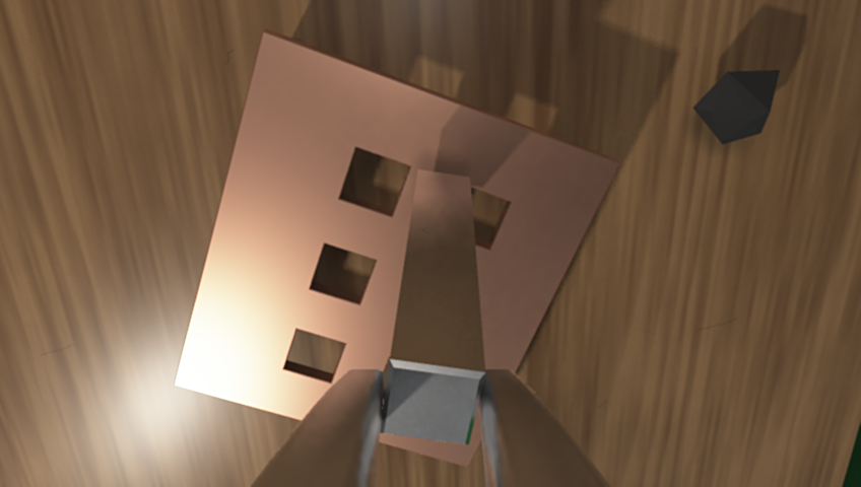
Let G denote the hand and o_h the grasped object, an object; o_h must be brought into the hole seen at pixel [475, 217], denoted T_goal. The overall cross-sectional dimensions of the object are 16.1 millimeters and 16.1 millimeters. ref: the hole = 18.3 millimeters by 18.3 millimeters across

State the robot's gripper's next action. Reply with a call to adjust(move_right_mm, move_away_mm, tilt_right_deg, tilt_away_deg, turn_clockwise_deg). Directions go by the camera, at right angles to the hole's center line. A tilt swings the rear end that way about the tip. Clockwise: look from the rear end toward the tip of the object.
adjust(10.1, 12.2, 3, -3, 12)

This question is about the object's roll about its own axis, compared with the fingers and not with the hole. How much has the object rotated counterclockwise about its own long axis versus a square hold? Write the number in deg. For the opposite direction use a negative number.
-8
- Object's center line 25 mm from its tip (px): (438, 229)
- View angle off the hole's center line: 21°
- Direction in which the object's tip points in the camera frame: [0.03, -0.43, 0.90]
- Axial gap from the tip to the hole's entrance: 8.9 mm
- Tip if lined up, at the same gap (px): (477, 227)
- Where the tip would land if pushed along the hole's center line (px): (439, 187)
